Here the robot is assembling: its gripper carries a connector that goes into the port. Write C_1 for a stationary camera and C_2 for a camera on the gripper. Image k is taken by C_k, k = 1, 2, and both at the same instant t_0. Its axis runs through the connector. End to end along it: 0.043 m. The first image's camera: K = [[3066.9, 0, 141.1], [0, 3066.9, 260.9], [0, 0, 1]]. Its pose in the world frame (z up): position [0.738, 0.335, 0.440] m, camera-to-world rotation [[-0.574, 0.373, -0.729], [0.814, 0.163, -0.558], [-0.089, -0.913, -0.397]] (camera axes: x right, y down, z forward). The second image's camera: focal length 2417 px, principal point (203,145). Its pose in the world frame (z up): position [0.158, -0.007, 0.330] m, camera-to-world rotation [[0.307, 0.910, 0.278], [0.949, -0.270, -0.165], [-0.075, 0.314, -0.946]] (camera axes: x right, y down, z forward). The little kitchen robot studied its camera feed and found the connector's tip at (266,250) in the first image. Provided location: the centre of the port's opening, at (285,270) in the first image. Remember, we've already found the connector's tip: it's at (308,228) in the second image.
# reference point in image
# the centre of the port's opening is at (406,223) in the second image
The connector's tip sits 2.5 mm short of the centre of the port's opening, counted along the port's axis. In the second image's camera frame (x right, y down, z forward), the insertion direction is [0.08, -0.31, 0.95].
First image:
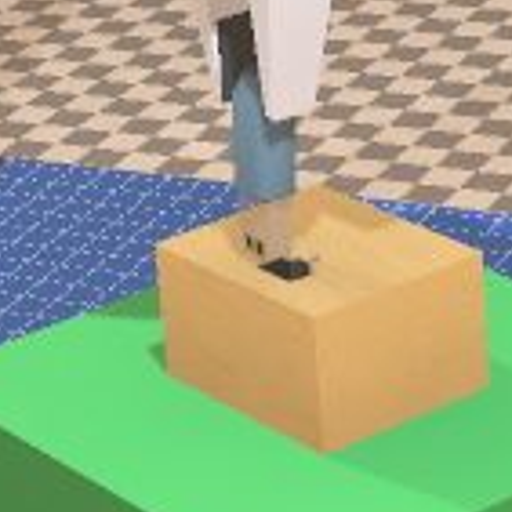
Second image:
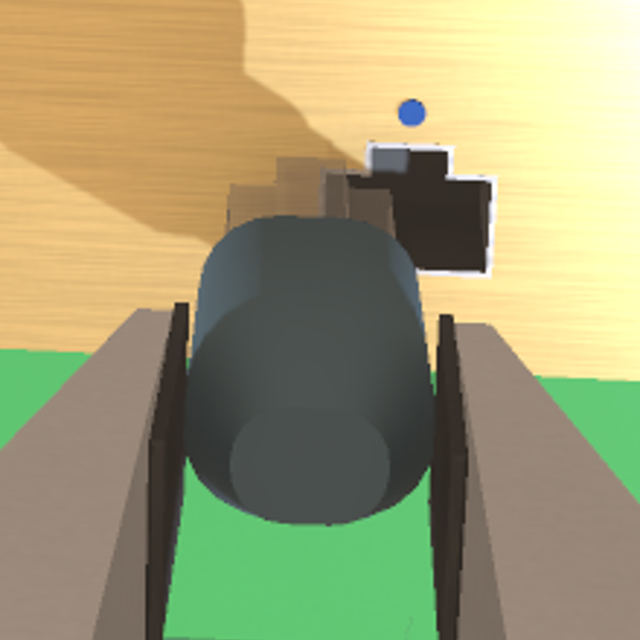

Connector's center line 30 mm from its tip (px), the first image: (263,127)
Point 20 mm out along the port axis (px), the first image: (279,188)
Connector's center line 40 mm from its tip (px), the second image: (309,442)
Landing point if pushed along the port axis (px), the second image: (309,216)
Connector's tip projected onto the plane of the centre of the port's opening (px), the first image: (266,261)

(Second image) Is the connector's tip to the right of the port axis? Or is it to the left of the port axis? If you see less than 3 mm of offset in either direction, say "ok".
Left

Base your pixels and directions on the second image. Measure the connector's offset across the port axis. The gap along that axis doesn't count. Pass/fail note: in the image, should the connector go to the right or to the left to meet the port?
To the right

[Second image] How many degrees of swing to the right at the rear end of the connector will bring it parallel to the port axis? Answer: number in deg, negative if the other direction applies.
-2

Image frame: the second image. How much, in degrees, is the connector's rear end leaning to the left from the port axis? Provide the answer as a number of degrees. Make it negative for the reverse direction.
-2

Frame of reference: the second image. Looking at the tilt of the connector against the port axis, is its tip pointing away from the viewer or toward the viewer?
Away

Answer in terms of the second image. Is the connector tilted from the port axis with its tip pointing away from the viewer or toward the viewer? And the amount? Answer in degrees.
Away, 3°
